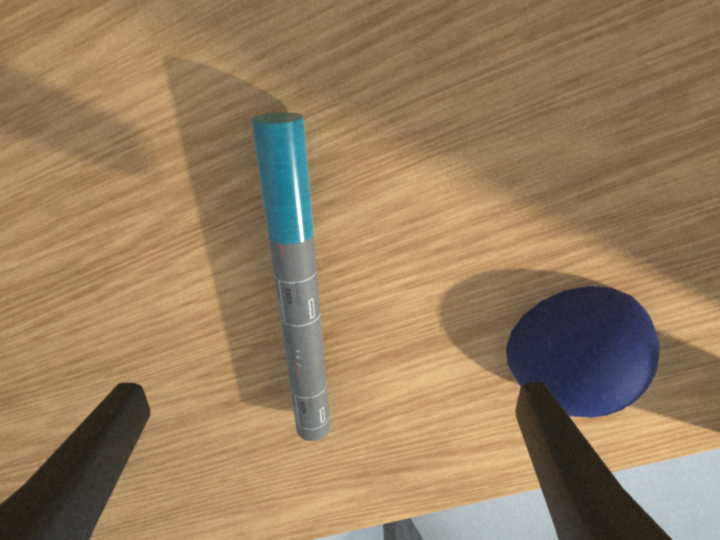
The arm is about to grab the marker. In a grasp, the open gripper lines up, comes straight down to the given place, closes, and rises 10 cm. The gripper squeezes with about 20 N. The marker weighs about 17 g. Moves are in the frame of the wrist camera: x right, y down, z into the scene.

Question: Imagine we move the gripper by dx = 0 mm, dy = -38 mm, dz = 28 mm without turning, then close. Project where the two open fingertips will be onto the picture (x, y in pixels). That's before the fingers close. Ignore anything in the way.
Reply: [182, 269] and [489, 269]

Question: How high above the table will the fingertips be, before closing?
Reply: 15 mm

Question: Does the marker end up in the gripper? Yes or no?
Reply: No
